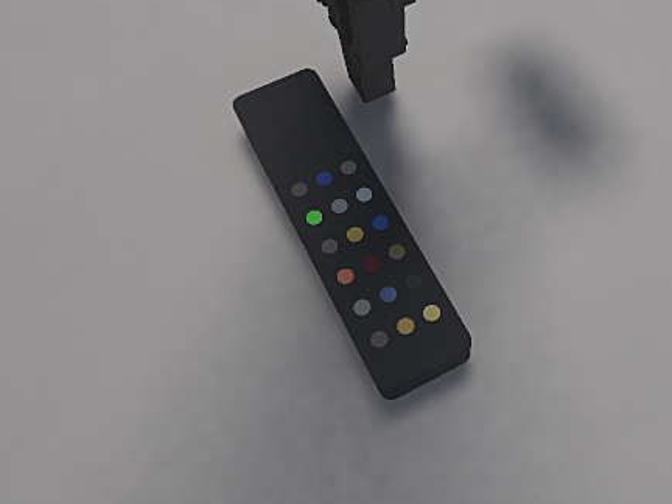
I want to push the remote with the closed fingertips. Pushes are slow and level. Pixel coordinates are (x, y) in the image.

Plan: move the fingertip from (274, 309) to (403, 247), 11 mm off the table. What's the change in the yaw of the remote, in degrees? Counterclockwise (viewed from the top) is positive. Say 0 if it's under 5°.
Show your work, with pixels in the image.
In the image, it goes mostly right.
The center of mass is at (346, 222).
The push's line passes below the center of mass.
Pushing right, below the center of mass, turns it counterclockwise.
Answer: 30
